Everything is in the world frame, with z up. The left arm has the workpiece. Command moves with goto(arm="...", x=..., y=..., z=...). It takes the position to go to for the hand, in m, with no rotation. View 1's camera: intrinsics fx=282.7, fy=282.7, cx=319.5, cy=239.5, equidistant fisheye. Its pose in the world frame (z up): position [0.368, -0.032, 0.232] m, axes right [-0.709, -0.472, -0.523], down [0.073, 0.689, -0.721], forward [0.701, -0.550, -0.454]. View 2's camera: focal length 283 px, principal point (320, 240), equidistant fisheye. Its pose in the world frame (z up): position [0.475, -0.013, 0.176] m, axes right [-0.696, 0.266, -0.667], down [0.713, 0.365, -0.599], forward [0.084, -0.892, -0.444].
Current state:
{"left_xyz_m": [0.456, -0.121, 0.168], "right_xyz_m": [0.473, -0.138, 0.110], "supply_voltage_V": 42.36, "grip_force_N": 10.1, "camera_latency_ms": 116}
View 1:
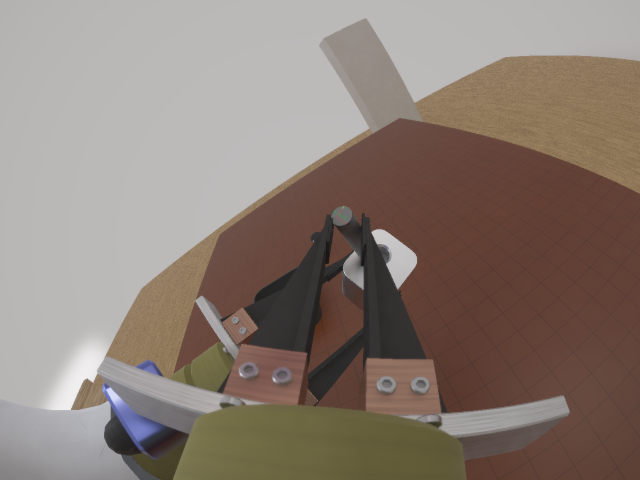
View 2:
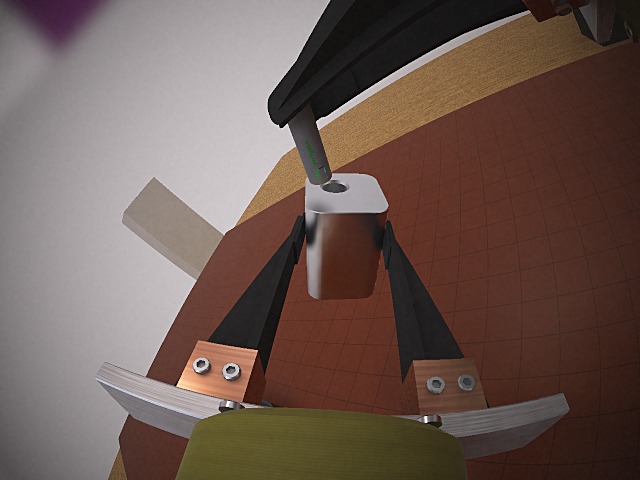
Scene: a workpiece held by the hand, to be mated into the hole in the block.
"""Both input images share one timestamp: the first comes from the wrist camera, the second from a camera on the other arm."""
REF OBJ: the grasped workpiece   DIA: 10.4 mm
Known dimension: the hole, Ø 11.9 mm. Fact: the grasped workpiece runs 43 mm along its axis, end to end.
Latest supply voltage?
42.36 V
